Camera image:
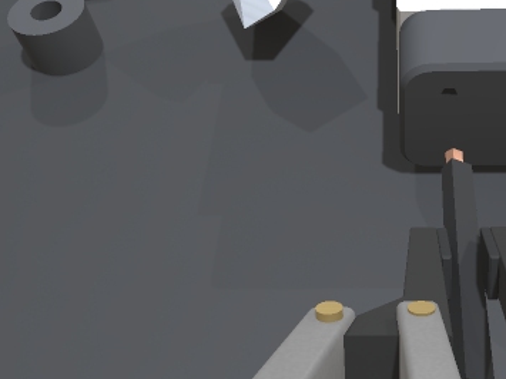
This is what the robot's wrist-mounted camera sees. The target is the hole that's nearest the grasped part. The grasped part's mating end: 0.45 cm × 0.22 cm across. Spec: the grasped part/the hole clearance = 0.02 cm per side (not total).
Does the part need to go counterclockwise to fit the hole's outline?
Yes
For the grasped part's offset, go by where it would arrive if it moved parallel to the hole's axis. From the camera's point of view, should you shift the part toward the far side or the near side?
The far side
